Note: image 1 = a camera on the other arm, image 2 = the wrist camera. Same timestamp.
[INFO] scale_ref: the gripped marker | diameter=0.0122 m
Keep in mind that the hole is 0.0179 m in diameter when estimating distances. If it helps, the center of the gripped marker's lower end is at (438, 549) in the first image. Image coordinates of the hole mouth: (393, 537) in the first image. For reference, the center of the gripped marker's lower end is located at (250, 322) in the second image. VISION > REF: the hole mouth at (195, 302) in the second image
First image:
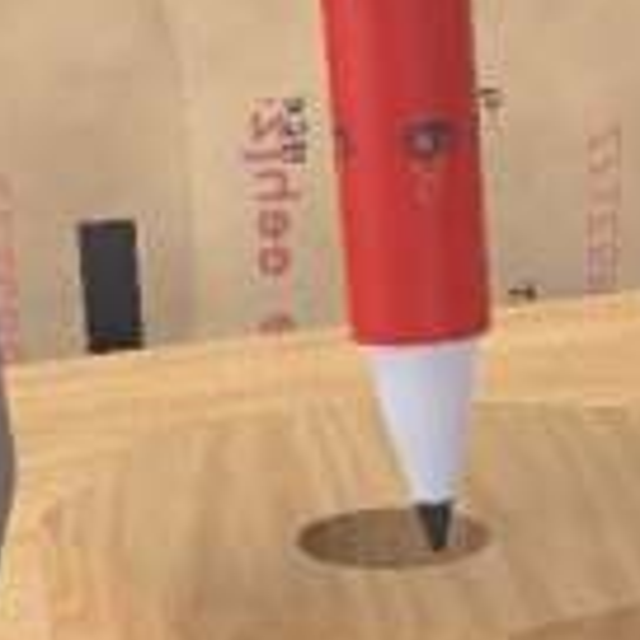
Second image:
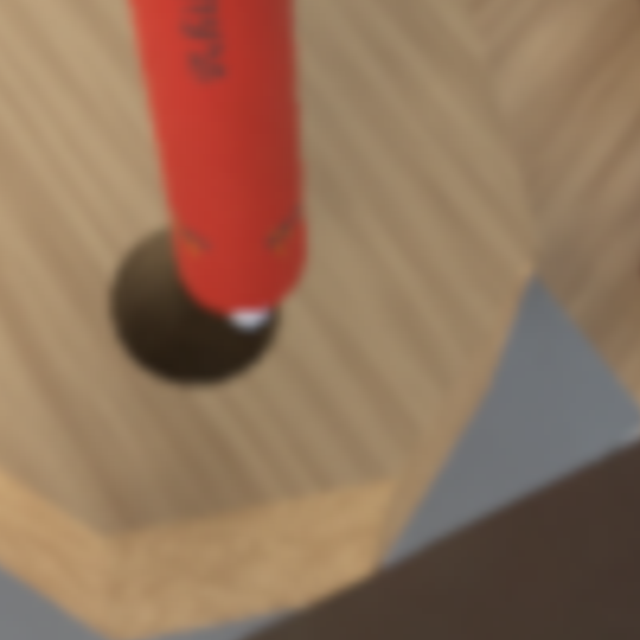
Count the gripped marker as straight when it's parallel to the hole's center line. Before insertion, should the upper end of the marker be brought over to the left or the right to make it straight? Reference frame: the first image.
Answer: right
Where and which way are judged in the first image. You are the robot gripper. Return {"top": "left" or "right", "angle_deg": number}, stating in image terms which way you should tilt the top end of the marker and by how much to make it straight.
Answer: {"top": "right", "angle_deg": 3}
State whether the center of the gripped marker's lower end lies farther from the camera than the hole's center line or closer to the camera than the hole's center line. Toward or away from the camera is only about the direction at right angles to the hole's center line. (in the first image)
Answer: closer
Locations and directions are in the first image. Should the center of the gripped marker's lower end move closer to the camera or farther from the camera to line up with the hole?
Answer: farther
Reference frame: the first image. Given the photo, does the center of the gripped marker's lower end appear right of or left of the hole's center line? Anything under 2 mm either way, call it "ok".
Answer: right
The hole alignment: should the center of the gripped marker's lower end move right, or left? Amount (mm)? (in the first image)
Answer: left, 4.0 mm
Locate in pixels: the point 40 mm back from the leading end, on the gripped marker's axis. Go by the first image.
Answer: (402, 86)
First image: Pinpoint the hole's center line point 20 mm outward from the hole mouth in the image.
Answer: (387, 320)
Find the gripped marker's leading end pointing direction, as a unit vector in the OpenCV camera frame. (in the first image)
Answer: [0.08, 0.93, 0.36]
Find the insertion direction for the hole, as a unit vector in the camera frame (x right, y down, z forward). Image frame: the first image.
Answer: [0.02, 0.92, 0.39]
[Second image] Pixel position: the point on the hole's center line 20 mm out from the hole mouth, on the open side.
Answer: (196, 230)
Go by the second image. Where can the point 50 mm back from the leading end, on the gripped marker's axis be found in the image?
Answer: (226, 121)
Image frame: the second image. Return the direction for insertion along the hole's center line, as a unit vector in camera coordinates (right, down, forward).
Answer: [0.03, 0.49, 0.87]
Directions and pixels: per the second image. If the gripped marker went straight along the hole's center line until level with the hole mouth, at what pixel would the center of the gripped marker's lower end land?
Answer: (250, 323)
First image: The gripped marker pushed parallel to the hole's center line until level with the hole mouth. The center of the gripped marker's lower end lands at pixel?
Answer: (438, 551)
